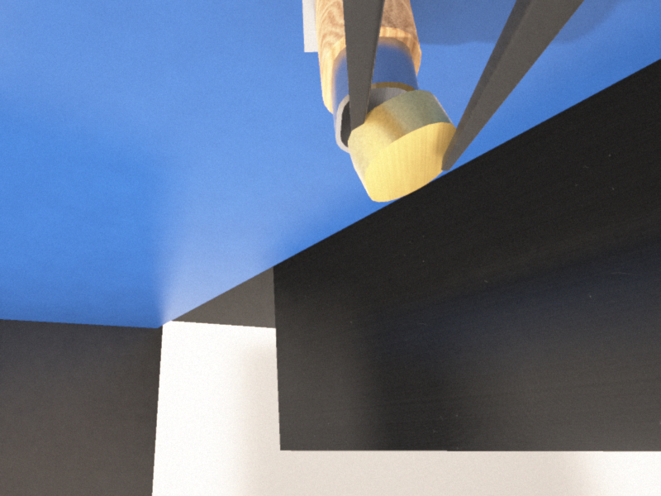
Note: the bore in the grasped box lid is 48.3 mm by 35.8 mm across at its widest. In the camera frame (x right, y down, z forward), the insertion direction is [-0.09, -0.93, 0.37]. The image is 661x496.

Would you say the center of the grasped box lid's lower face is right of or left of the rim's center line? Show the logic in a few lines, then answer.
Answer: Leading end at (393, 136), rim at (376, 123)
Gap along the axis ≈ 10.2 mm
Pushed straight on, it lands at (389, 116)
Its miss has a component of 13.8 px right
Scale that way ≈ 2.36 px/mm
Offset = 13.8 / 2.36 = 5.8 mm
Final answer: right
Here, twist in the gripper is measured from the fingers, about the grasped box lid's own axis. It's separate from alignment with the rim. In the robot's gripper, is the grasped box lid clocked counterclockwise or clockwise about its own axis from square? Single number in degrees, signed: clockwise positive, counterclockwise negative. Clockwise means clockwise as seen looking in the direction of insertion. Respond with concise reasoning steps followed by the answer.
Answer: Across its leading end, its midline runs from (351, 157) to (435, 115)
Square in the fingers, that would run from (350, 151) to (433, 122)
So it's rolled about 14° counterclockwise
Final answer: -14
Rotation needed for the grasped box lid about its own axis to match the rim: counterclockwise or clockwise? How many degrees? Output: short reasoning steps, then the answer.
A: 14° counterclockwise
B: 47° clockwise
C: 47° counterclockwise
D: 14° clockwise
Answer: Across its leading end, its midline runs from (351, 157) to (435, 115)
Matched to the rim, that would run from (350, 151) to (433, 122)
So it's rolled about 14° counterclockwise
Final answer: D
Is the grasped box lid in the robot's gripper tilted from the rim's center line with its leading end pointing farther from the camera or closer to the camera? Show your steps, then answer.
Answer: If it were straight, the grasped box lid would be seen about 55° from end-on
It's seen about 61° from end-on
Its rear end leans 61 - 55 = 6° farther from the camera, so its leading end points closer to the camera
Final answer: closer
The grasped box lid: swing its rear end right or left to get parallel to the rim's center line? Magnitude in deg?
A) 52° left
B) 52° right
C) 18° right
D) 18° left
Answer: D
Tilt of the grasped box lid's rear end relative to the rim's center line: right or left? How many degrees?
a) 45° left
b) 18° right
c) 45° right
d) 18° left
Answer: b
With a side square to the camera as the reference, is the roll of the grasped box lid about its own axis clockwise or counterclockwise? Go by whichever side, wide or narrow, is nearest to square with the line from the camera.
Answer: clockwise
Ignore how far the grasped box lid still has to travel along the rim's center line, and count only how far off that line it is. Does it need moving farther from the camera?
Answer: Yes.
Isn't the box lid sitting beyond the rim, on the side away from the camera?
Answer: No
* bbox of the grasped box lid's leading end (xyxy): [347, 89, 436, 173]
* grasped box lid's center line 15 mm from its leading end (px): (409, 165)
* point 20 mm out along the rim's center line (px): (382, 162)
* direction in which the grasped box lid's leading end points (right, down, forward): [-0.40, -0.86, 0.33]
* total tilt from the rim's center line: 18°
